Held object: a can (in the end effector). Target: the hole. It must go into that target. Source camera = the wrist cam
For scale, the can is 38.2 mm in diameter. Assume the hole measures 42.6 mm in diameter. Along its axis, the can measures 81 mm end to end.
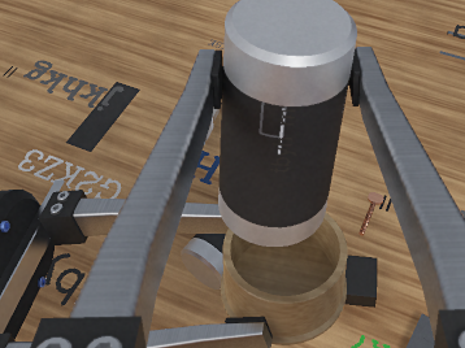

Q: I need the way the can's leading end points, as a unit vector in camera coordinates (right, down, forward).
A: [-0.09, 0.80, 0.59]

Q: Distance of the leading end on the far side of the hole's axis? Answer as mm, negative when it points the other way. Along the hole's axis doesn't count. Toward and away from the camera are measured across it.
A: -5.3

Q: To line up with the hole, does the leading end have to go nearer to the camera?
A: No

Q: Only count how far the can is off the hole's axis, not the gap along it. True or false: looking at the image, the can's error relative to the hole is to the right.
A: False

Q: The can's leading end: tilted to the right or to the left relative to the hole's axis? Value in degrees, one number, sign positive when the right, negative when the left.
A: -3.3

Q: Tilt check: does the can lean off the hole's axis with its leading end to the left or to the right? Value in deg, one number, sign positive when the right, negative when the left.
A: -3.3

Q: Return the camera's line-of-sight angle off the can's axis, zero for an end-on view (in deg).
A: 40.1°

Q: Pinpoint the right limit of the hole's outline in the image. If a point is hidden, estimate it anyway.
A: (340, 248)

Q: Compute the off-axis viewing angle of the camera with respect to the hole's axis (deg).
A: 37.3°

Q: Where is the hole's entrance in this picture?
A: (285, 247)

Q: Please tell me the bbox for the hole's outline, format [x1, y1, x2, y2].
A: [230, 204, 340, 295]

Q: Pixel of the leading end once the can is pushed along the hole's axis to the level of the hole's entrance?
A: (270, 258)
